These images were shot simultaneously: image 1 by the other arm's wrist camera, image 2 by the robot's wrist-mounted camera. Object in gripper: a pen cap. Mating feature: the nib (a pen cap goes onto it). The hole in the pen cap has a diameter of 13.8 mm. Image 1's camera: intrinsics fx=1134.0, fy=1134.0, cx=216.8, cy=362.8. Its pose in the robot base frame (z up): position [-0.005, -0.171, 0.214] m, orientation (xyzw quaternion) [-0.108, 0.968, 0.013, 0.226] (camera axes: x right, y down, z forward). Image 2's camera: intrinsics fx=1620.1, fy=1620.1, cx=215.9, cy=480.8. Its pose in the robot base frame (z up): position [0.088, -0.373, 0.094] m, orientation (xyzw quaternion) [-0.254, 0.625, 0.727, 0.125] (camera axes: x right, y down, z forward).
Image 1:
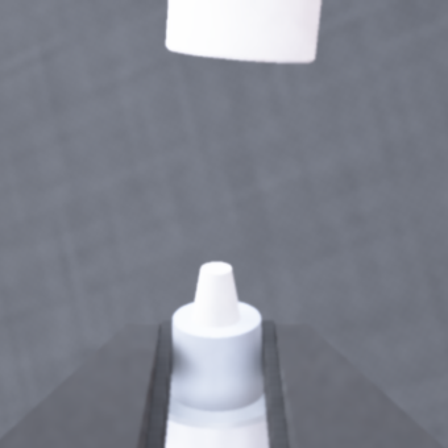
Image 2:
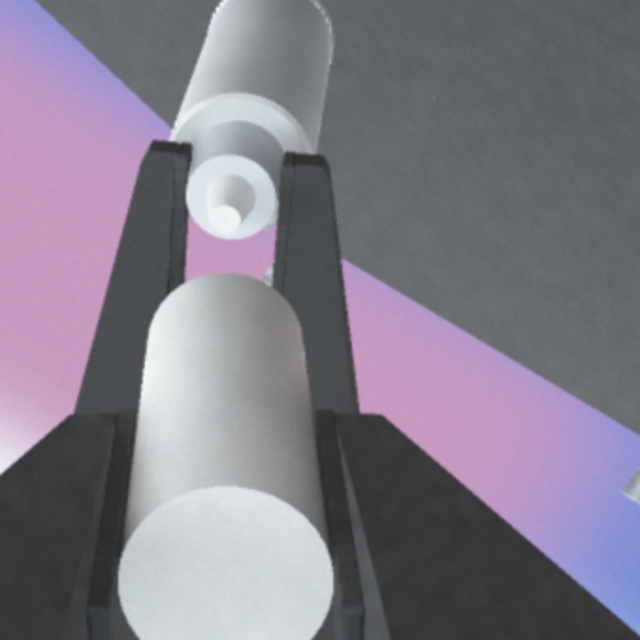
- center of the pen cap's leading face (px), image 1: (240, 54)
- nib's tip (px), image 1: (216, 268)
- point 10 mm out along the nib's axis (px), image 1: (215, 193)
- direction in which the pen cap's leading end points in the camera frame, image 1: [-0.08, 0.94, 0.32]
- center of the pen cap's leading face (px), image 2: (225, 346)
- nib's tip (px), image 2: (225, 220)
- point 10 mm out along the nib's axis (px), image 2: (216, 254)
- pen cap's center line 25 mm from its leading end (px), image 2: (225, 434)
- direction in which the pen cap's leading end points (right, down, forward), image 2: [0.00, -0.42, 0.91]
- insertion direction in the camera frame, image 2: [0.11, -0.54, 0.84]
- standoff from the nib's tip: 27.6 mm
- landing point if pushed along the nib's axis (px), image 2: (248, 242)
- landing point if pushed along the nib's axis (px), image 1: (240, 276)
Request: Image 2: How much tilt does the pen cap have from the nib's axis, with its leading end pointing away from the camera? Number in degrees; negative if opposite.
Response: 9
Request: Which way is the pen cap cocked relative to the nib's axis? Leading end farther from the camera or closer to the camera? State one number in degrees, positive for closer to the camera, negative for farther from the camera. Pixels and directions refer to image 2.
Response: -9
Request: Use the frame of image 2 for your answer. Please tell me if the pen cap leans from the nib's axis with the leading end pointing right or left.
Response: left
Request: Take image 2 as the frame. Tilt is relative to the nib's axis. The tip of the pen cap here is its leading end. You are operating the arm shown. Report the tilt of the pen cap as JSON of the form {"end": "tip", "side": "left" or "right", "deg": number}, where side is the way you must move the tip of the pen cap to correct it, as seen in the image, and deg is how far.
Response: {"end": "tip", "side": "right", "deg": 4}
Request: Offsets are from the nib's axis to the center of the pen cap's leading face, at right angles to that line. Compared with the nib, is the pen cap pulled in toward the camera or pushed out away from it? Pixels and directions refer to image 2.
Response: Pushed out
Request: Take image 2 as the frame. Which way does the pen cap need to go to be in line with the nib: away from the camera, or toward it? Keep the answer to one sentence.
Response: It needs to go toward the camera.
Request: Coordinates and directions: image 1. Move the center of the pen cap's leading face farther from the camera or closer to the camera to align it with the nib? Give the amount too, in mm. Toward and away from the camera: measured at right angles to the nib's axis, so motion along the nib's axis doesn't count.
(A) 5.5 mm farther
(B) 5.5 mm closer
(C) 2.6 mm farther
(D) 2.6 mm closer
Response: C
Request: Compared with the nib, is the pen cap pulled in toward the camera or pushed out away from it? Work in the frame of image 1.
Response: Pulled in
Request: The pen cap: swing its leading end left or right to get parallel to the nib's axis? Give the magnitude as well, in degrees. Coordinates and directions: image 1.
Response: 5° right
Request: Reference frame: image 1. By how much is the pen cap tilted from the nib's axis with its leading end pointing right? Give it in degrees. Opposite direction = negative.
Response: -5
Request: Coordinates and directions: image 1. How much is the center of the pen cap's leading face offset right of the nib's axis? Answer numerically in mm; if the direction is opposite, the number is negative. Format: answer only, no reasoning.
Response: 3.1
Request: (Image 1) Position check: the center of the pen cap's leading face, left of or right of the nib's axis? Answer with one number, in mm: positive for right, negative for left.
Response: 3.1
